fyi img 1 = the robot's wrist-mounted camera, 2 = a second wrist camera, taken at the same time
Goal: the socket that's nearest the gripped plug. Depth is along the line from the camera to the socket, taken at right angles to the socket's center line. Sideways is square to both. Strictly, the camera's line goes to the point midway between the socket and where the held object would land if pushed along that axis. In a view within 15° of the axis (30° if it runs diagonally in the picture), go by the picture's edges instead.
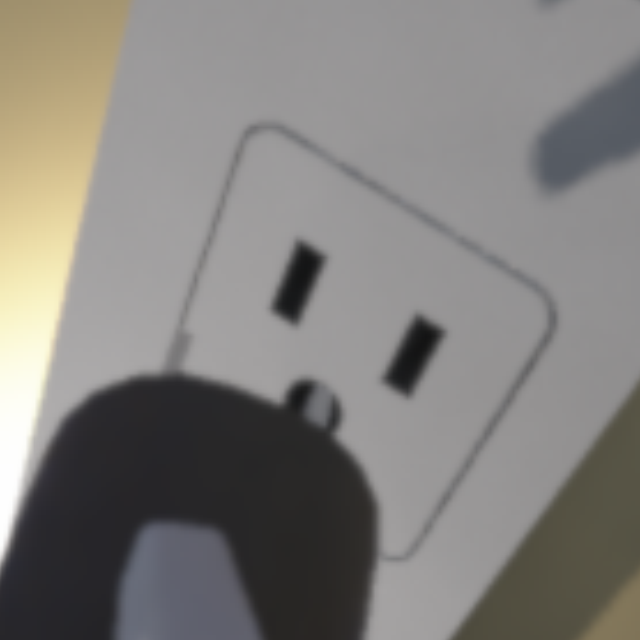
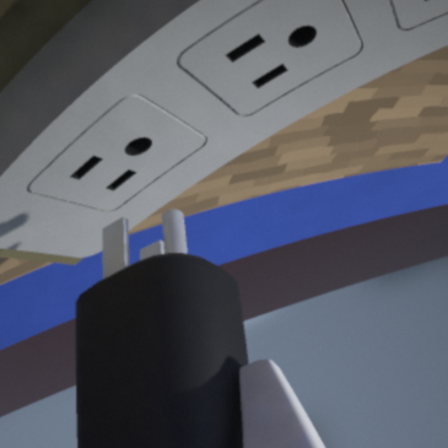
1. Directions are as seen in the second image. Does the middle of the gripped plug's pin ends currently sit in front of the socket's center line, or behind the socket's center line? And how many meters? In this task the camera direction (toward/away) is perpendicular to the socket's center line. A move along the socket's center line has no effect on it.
behind, 0.0032 m
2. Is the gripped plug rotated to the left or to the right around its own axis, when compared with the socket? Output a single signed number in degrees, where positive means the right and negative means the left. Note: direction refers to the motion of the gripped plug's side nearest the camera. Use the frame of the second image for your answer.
0
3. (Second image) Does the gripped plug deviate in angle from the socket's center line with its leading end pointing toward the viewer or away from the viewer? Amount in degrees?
away, 12°
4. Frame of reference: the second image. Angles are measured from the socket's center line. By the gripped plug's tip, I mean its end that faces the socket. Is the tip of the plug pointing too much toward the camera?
No
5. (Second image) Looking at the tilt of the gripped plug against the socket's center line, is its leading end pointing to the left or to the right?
right
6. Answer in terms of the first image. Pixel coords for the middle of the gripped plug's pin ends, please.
(221, 437)
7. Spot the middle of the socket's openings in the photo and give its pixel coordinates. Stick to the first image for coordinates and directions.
(334, 363)
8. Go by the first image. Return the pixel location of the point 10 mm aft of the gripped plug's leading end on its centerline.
(202, 503)
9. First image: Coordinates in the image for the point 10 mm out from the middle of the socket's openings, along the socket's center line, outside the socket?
(285, 419)
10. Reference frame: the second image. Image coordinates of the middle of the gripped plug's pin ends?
(151, 225)
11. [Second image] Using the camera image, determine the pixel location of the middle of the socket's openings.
(119, 161)
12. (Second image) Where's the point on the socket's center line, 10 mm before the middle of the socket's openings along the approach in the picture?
(134, 193)
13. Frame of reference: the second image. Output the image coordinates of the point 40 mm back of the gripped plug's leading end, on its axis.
(162, 394)
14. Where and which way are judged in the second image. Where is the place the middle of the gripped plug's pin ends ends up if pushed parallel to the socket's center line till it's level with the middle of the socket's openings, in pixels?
(124, 167)
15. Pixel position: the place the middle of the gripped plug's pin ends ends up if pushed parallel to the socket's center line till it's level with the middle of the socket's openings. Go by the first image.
(312, 338)
